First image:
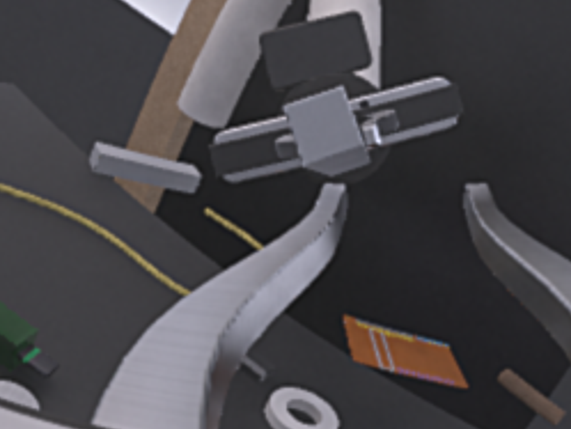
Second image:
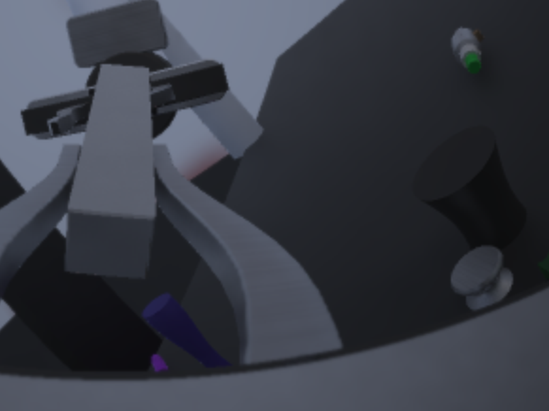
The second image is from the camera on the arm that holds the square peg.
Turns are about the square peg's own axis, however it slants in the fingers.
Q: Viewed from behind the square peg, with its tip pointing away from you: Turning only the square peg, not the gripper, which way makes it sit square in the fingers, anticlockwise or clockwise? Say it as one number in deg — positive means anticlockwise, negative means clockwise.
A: 4
